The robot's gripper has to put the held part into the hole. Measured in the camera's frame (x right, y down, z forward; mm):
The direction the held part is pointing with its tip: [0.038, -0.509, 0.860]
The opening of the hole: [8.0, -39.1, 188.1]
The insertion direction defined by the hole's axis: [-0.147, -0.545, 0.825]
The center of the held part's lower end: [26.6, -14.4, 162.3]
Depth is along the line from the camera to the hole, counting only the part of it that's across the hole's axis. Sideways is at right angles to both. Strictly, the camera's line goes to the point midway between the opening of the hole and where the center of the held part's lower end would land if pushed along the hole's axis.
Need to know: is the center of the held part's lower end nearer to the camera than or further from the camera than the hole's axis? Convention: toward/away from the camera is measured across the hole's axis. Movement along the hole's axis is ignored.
further
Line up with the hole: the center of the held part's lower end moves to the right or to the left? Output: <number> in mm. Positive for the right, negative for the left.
-9
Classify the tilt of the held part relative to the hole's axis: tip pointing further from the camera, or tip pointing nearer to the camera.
further
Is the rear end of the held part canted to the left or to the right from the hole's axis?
left
